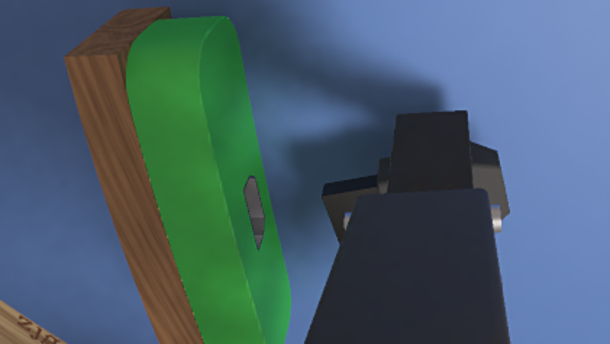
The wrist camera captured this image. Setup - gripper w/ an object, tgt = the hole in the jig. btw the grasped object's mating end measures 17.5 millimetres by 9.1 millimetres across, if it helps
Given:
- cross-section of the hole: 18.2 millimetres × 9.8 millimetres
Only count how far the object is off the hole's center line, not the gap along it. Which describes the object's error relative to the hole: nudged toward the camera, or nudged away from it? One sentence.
It's nudged toward the camera.

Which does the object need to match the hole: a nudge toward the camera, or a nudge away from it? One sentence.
It needs a nudge away from the camera.

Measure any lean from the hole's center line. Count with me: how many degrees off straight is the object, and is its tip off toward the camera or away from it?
4 degrees, away from the camera.

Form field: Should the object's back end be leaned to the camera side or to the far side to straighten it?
The back end should be leaned 4° to the far side.

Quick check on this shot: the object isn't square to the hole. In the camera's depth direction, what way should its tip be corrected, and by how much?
Toward the camera, 4°

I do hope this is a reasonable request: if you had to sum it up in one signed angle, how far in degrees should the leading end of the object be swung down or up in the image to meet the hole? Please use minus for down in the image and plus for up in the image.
+8°

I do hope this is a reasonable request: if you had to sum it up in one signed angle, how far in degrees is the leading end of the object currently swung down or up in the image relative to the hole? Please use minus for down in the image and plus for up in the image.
-8°

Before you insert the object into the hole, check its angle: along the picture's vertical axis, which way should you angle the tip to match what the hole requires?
Up

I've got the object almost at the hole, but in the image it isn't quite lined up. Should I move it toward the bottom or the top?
top

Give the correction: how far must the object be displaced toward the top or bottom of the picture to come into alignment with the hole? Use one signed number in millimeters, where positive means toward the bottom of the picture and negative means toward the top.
-1.4 mm

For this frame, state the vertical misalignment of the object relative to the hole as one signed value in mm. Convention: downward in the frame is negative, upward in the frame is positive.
-1.4 mm
